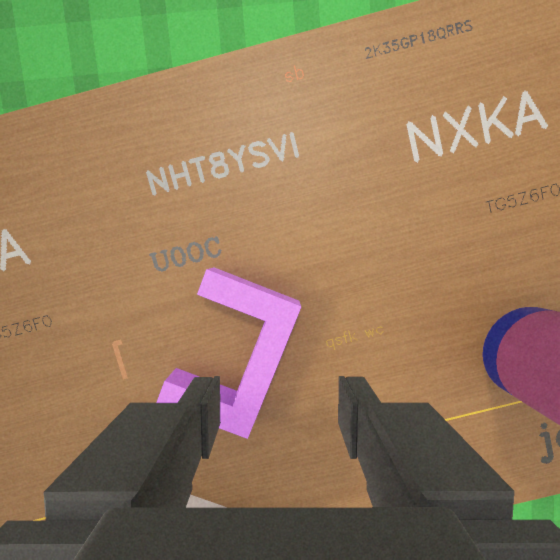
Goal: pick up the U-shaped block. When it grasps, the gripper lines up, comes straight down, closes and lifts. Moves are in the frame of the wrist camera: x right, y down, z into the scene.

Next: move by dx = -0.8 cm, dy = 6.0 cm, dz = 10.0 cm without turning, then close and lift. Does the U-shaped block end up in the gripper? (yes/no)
no

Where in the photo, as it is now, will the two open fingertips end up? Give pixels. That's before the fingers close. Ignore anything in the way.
(234, 433) and (301, 433)

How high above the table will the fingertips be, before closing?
0.2 cm

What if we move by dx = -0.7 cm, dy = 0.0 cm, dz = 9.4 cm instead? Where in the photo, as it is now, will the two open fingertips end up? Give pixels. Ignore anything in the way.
(235, 349) and (304, 349)

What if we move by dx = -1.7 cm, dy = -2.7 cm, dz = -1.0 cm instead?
(171, 338) and (298, 338)

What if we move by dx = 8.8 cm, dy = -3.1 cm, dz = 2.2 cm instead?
(413, 318) and (514, 317)

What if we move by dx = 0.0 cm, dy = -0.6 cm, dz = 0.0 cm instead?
(220, 384) and (338, 384)

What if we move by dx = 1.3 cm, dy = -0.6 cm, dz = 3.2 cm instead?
(258, 363) and (353, 363)

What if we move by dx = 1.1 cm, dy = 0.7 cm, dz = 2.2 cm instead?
(252, 396) and (353, 396)

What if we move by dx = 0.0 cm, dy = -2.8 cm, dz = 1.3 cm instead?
(225, 325) and (333, 325)

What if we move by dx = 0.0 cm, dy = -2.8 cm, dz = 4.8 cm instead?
(236, 317) and (322, 317)
